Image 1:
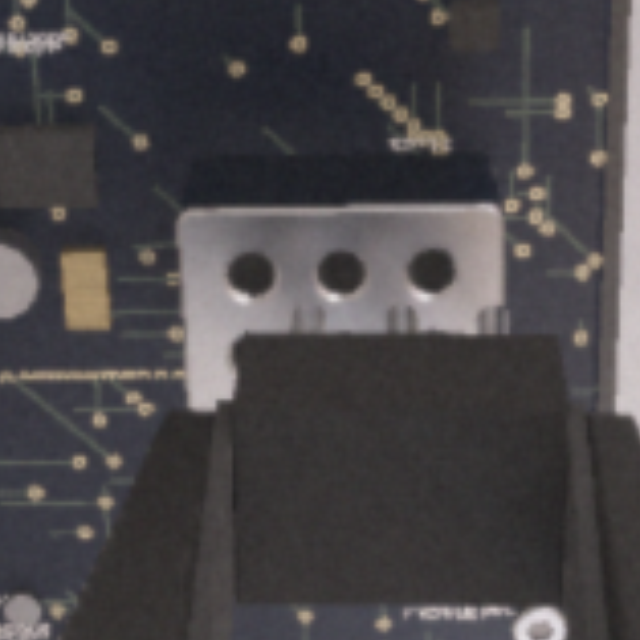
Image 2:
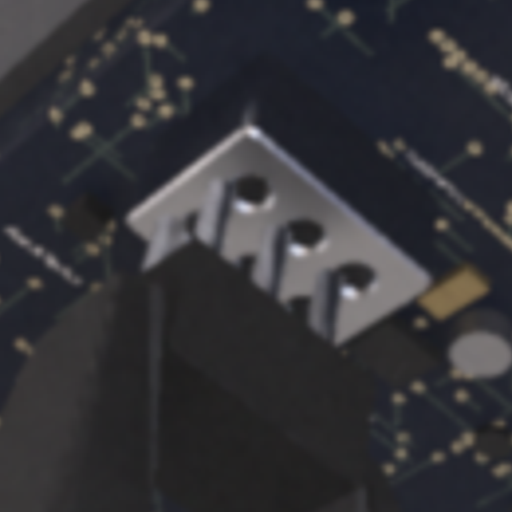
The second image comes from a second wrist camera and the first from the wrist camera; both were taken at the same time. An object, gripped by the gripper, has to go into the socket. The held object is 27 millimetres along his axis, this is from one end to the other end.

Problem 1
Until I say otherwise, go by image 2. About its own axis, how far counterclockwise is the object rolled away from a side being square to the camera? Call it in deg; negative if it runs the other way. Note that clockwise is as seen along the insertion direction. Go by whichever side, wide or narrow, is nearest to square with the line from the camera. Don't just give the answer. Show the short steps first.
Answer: Across its leading end, its midline runs from (188, 202) to (310, 300)
Square to the camera, that would run from (166, 234) to (334, 271)
So it's rolled about 35° clockwise
Answer: -35

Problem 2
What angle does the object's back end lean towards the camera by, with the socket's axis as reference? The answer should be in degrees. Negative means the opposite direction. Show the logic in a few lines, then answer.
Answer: If it were straight, the object would be seen about 43° from end-on
It's seen about 45° from end-on
Its back end leans 45 - 43 = 2° farther from the camera, so its leading end points closer to the camera
Answer: -2

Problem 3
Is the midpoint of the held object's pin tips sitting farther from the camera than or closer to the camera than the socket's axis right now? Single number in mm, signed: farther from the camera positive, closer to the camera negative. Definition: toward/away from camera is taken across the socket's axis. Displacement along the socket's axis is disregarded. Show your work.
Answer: Image 2: leading end at (250, 252), socket at (278, 254)
Image 1: leading end at (400, 362), socket at (342, 316)
Let g be the gap along the axis, d the offset away from image 2's camera, and s the offset to the right in image 2
s ≈ -3.0 mm
In image 2 it looks 0.4 mm out along the axis: 0.67 g + 0.74 d + 0.01 s = 0.4
In image 1 it looks 4.0 mm out along the axis: 0.41 g - 0.73 d + 0.54 s = 4.0
Solving: g = 5.6 mm, d = -4.5 mm
Answer: -4.5
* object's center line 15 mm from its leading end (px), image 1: (400, 437)
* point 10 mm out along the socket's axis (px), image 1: (342, 364)
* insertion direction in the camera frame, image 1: [-0.03, -0.40, 0.92]
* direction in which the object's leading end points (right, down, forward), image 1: [0.00, -0.37, 0.93]
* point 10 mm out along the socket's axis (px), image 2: (266, 316)
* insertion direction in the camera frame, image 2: [0.16, -0.67, 0.73]
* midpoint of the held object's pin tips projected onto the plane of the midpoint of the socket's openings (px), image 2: (258, 218)
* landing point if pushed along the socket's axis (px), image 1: (399, 336)
